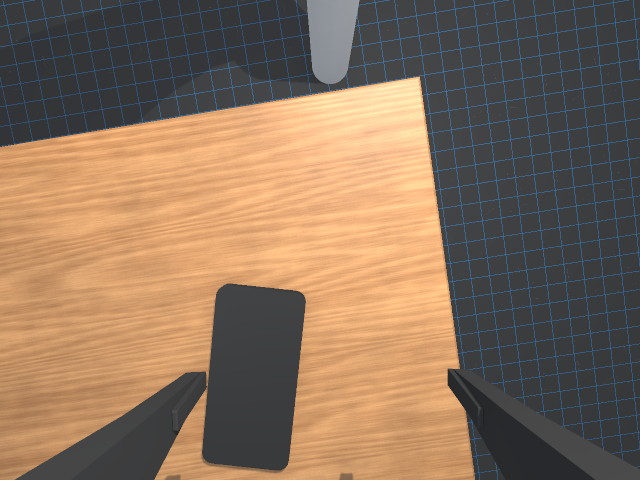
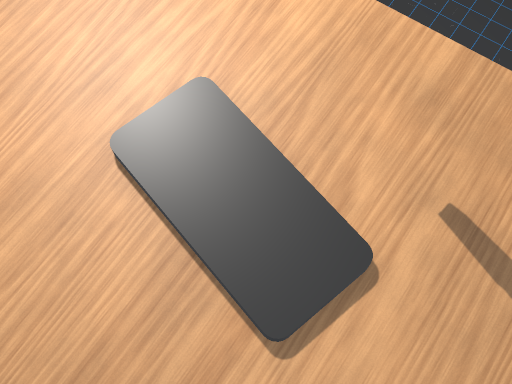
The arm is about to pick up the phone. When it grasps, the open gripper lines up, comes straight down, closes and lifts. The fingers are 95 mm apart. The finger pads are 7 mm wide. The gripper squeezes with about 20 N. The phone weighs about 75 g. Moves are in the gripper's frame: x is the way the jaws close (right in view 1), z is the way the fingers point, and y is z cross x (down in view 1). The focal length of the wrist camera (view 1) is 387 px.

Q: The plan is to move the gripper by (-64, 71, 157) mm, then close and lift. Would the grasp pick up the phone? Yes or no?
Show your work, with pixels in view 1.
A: Open fingertips: (190, 380) and (306, 379)
Their height above the table: 5 mm
Way in: clear.
The fingers overlap it by 4 mm from their tips.
Width at the pads: 71 mm
Once gripped, the pads press on it about 5° from head-on.
Weight: about 75 g
Center of mass: (253, 377), 2 mm horizontally from the middle of where it's gripped
The pads can hold that.
Answer: Yes

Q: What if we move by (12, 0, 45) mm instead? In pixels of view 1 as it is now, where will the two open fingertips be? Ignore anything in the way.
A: (257, 341) and (443, 338)

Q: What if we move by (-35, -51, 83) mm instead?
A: (187, 238) and (345, 235)

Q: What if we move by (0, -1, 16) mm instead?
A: (217, 360) and (435, 358)

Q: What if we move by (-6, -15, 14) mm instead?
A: (200, 331) and (421, 328)

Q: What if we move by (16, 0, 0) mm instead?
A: (247, 378) and (487, 375)

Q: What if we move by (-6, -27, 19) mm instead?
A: (204, 301) and (421, 298)

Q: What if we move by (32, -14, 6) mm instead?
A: (288, 339) and (522, 336)

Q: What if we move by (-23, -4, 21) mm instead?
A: (169, 351) and (380, 348)
